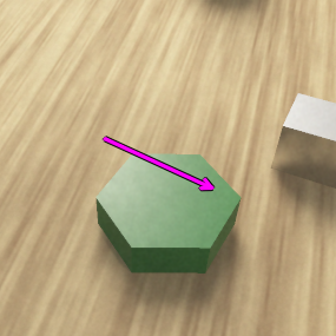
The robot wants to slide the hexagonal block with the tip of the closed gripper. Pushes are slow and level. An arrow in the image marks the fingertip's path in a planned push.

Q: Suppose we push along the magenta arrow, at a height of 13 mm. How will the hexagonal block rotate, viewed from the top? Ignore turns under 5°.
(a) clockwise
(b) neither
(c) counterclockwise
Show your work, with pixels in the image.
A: The push goes from (105, 138) to (211, 187).
In the image, it goes mostly right.
The center of mass is at (167, 210). Projected to the push's height, it's at (167, 205).
The push's line passes above the center of mass.
Pushing right, above the center of mass, turns it clockwise.
Answer: a
